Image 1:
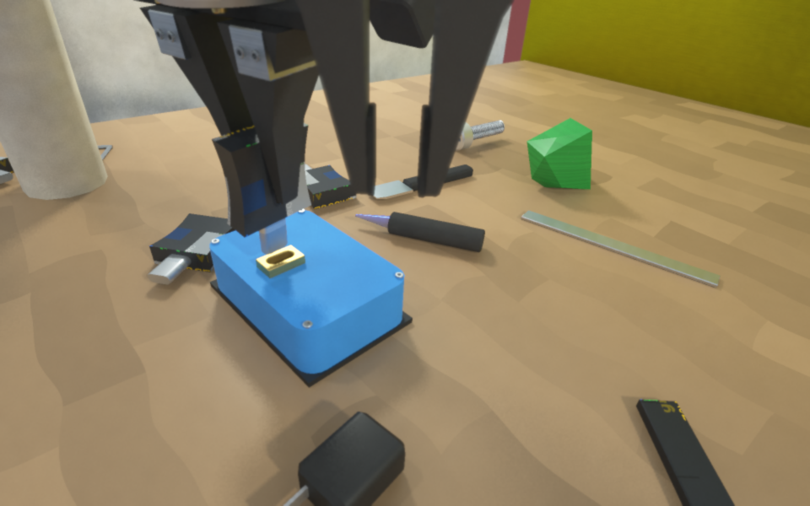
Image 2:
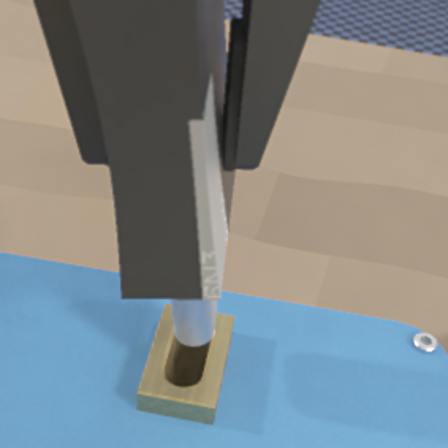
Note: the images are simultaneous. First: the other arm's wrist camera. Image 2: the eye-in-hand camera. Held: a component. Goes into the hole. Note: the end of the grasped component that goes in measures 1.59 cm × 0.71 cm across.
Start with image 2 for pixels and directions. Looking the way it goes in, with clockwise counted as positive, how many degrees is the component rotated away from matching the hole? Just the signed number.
-5
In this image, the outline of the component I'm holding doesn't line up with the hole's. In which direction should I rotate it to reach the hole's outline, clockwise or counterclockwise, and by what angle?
Clockwise, 5°.
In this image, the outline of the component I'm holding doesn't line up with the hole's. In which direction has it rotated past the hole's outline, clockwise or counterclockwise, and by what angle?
Counterclockwise, 5°.
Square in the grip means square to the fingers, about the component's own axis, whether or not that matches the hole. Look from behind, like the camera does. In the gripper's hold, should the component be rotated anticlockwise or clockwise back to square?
It should be rotated anticlockwise by 7 degrees.
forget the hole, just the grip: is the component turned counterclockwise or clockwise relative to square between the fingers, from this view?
clockwise
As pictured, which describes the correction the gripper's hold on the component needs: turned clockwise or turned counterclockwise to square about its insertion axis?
It needs to be turned counterclockwise.
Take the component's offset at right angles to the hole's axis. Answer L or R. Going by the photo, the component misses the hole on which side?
R
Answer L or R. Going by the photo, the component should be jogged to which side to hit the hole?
L
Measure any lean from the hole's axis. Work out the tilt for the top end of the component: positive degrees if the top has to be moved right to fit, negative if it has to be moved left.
+8°
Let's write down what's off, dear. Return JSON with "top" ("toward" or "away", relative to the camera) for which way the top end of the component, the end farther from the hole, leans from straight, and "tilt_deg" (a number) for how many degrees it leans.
{"top": "away", "tilt_deg": 4}
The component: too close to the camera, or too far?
Too far
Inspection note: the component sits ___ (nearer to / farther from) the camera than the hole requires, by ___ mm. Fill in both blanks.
Farther from, 2.1 mm
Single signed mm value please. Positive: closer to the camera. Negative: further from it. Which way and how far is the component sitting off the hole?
-2.1
